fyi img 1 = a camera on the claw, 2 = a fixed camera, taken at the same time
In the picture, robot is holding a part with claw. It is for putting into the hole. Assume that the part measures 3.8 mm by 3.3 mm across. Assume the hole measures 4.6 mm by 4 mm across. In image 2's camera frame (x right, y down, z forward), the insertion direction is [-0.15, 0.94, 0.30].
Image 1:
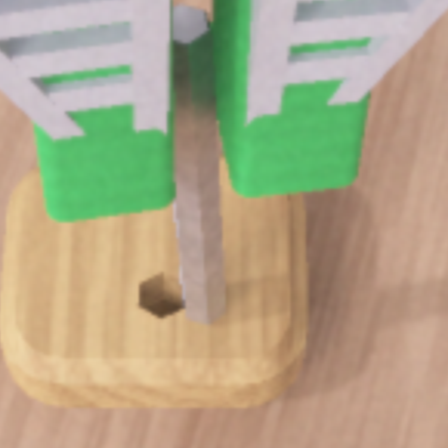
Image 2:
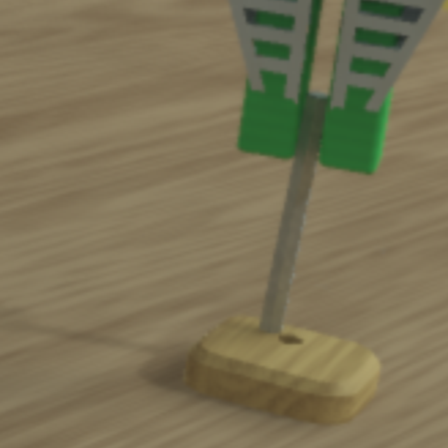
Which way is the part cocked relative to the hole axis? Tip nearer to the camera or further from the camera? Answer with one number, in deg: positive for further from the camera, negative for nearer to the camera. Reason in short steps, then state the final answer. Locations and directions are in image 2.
Tip at [270, 330]
30 mm back along its center line: [310, 138]
If it were straight, that would be at [302, 137]
The difference has a component of 0.2 px further from the camera
At about 1.77 px/mm, that's 0.2 / 1.77 = 0.1 mm
Its back end leans asin(0.1 / 30) = 0° that way
Answer: 0

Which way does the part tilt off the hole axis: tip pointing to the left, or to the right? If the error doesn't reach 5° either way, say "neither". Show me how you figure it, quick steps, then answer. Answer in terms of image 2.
Tip at [270, 330]
30 mm back along its center line: [310, 138]
If it were straight, that would be at [302, 137]
The difference has a component of 7.4 px to the right
At about 6.91 px/mm, that's 7.4 / 6.91 = 1.1 mm
Its back end leans asin(1.1 / 30) = 2° that way, so its tip points to the left
Answer: neither

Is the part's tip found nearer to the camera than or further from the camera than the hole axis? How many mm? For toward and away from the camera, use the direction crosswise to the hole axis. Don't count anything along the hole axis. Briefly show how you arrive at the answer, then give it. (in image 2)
Image 2: tip at [270, 330], hole at [289, 339]
Image 1: tip at [204, 307], hole at [162, 295]
Let g be the gap along the axis, d the offset away from image 2's camera, and s the offset to the right in image 2
s ≈ -3.1 mm
In image 2 it looks 0.9 mm out along the axis: 0.94 g + 0.33 d = 0.9
In image 1 it looks -1.2 mm out along the axis: 0.5 g - 0.85 d - 0.16 s = -1.2
Solving: g = 0.2 mm, d = 2.1 mm
Answer: 2.1 mm further

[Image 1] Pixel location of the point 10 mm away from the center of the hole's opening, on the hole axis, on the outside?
[159, 230]

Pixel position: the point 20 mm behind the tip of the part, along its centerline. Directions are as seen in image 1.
[194, 171]

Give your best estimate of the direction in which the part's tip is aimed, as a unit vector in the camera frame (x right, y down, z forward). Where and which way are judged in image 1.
[0.04, 0.33, 0.94]

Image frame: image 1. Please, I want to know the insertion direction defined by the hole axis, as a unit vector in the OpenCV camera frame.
[0.01, 0.34, 0.94]

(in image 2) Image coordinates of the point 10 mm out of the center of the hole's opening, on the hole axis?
[300, 275]

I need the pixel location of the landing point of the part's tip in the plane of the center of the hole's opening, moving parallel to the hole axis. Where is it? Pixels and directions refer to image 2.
[269, 331]

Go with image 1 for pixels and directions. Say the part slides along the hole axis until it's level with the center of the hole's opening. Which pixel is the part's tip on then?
[204, 308]
